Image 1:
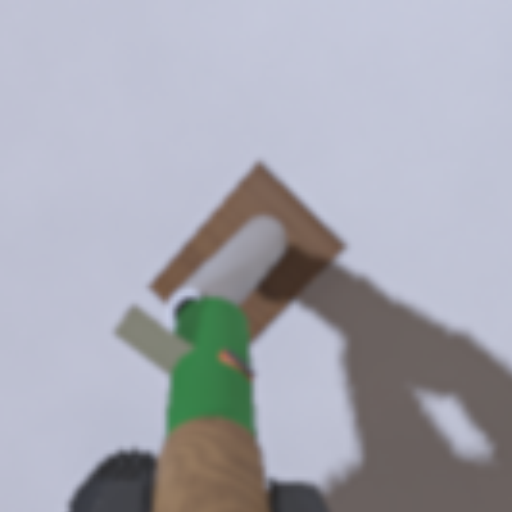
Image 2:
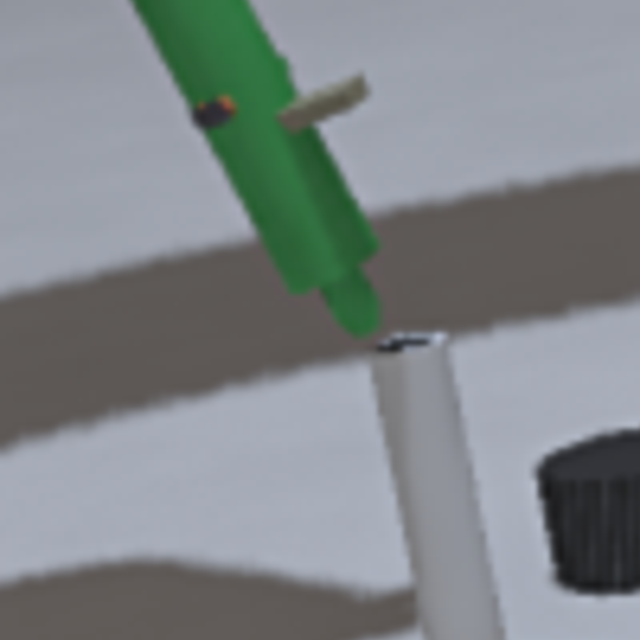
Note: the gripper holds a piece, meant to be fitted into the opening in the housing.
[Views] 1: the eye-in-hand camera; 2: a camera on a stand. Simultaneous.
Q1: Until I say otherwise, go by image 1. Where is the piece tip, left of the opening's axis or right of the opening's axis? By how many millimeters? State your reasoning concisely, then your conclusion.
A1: Leading end at (211, 312), opening at (192, 316)
Gap along the axis ≈ 2.7 mm
Pushed straight in, it lands at (216, 307)
Its miss has a component of 23.3 px right
Scale that way ≈ 5.67 px/mm
Offset = 23.3 / 5.67 = 4.1 mm
So: right, 4.1 mm
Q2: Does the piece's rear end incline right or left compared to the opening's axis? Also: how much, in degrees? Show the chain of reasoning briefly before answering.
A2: Leading end at (211, 312)
50 mm back along its center line: (211, 457)
If it were straight, that would be at (97, 441)
The difference has a component of 108.4 px right
At about 7.48 px/mm, that's 108.4 / 7.48 = 14.5 mm
Its rear end leans asin(14.5 / 50) = 17° that way, so its leading end points left
So: right, 17°
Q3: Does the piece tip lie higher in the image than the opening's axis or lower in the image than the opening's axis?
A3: higher
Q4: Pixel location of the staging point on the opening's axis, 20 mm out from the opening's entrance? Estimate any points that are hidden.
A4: (153, 359)
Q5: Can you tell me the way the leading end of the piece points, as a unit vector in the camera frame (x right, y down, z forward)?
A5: [0.01, -0.48, 0.87]
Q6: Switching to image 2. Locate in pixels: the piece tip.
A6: (369, 331)
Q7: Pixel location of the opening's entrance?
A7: (406, 343)
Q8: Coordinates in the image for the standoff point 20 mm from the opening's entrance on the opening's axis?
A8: (373, 179)
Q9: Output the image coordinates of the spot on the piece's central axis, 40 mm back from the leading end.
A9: (205, 29)
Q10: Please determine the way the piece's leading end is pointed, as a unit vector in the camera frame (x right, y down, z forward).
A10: [0.44, 0.84, 0.32]
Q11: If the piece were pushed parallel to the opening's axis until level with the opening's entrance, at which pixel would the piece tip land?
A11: (373, 353)
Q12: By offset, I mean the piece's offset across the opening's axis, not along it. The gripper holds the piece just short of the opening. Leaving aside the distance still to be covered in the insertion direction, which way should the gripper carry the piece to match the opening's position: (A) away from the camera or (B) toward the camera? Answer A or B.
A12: A
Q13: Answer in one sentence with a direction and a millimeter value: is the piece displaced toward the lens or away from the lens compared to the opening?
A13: It is displaced 2.2 mm toward the lens.
